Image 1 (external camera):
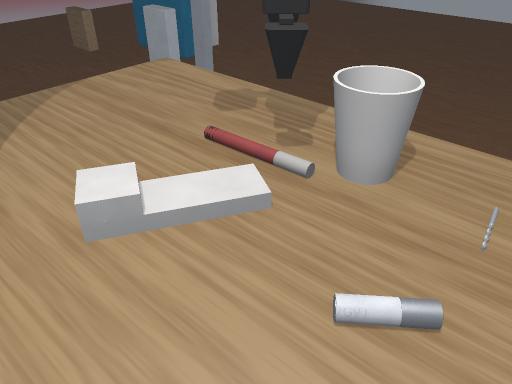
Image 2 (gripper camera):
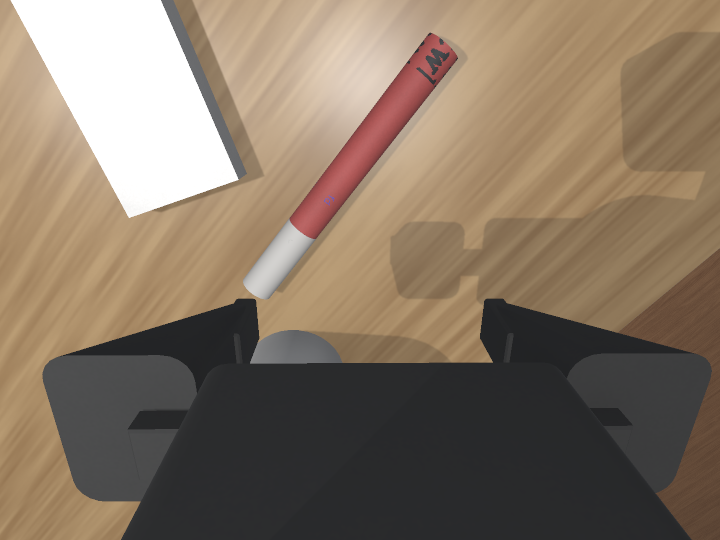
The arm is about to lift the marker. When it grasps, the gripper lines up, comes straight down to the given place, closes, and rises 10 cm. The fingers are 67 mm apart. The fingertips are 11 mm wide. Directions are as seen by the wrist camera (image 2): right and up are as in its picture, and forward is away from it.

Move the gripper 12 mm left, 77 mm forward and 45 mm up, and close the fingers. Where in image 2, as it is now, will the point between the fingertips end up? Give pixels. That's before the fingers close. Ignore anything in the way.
(341, 206)

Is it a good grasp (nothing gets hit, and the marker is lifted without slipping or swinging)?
Yes

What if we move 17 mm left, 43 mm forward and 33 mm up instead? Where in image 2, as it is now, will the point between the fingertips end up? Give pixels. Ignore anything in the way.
(325, 224)

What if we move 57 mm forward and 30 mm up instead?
(367, 233)

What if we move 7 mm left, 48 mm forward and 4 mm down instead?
(350, 315)

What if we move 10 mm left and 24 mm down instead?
(335, 400)
